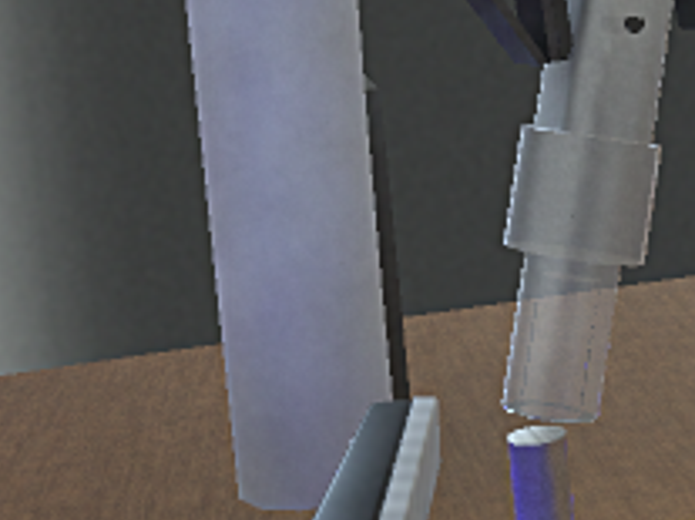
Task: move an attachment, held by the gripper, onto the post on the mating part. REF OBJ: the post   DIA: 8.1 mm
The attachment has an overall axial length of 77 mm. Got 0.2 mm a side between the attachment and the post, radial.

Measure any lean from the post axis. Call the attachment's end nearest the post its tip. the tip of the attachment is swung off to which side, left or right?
left
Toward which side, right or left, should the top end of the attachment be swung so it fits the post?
left
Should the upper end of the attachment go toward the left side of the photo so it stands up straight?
Yes
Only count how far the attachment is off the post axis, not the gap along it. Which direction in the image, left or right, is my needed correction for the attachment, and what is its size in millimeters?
Left, 2.1 mm
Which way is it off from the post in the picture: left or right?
Right
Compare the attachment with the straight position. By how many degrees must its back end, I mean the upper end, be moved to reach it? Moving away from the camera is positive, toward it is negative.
-6°
